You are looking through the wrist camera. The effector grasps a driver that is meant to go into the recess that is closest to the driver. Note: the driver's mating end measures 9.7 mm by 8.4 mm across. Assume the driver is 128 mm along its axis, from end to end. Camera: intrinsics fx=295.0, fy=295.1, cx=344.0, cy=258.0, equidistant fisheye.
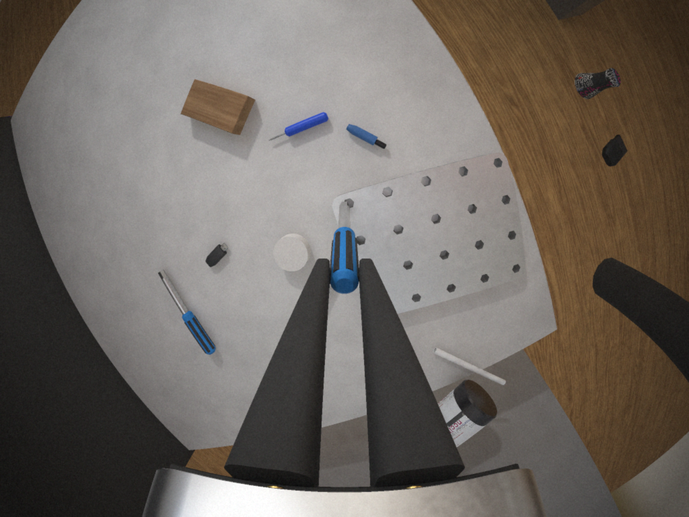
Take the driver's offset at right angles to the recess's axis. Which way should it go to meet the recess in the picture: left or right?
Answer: Right

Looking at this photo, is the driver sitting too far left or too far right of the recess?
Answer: It's sitting too far left.

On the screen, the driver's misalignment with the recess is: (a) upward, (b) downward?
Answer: (b) downward

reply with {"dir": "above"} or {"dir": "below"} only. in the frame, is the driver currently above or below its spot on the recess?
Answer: {"dir": "below"}

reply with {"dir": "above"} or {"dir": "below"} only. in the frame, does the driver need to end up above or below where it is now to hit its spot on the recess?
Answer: {"dir": "above"}

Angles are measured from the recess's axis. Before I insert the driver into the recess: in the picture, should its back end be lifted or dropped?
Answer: Lifted

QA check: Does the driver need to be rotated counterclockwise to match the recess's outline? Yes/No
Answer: Yes

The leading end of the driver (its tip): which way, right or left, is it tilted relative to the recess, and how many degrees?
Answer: Left, 5°
